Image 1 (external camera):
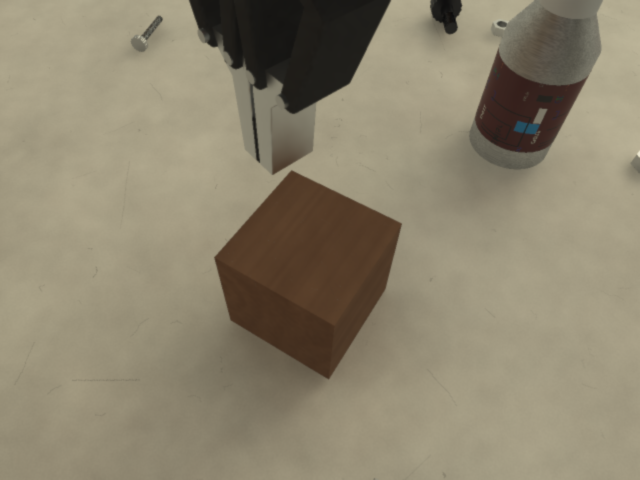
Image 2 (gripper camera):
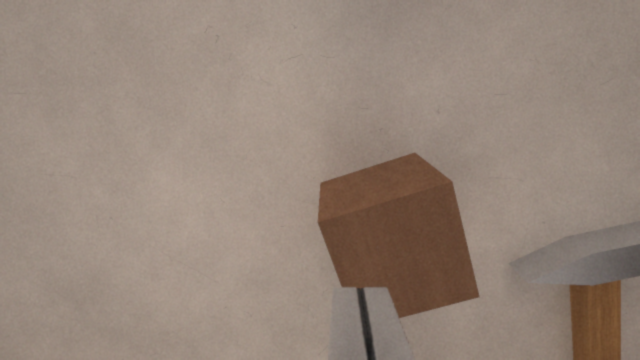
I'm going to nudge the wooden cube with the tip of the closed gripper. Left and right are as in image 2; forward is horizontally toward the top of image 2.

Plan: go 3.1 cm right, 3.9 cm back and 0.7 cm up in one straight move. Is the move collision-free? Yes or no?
Yes
